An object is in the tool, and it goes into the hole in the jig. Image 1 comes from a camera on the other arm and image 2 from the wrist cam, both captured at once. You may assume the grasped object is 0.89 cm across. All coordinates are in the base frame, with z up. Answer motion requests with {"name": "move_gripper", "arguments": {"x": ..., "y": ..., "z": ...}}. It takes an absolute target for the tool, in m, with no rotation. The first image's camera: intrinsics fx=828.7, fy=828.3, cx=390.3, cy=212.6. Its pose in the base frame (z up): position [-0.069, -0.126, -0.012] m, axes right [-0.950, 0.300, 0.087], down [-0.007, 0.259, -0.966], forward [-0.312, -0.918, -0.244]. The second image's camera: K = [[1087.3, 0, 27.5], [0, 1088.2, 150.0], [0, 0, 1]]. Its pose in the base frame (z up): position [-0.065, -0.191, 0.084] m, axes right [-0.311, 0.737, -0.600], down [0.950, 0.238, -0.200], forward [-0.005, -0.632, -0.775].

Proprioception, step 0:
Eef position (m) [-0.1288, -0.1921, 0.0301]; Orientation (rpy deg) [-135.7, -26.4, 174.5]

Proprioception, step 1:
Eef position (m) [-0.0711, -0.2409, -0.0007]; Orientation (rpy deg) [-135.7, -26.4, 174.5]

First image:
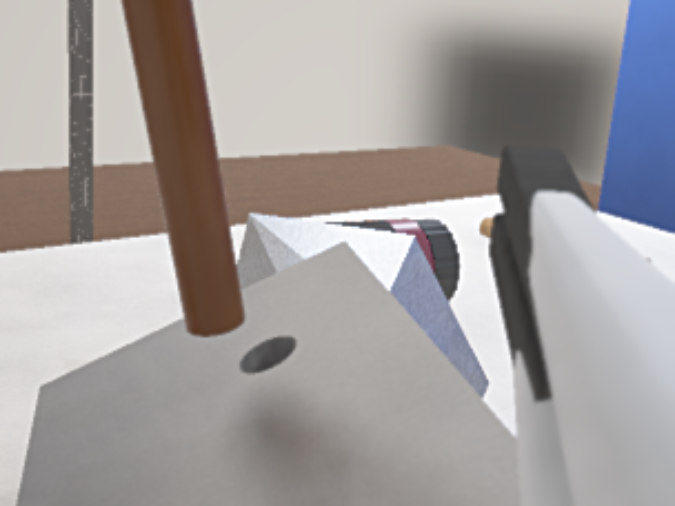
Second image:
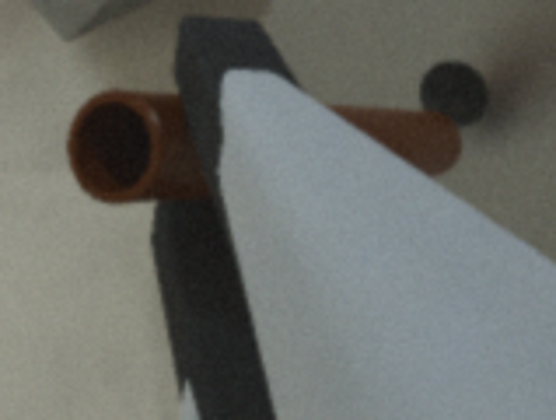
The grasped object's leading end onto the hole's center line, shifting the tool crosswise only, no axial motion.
{"name": "move_gripper", "arguments": {"x": -0.0753, "y": -0.2419, "z": 0.0014}}

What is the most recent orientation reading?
[-135.7, -26.4, 174.5]

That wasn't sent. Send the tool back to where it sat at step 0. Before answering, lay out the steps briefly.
Now at [-0.0711, -0.2409, -0.0007]
Move by [-0.0577, 0.0488, 0.0308]
x: -0.0711 - 0.0577 = -0.1288
y: -0.2409 + 0.0488 = -0.1921
z: -0.0007 + 0.0308 = 0.0301
Answer: {"name": "move_gripper", "arguments": {"x": -0.1288, "y": -0.1921, "z": 0.0301}}
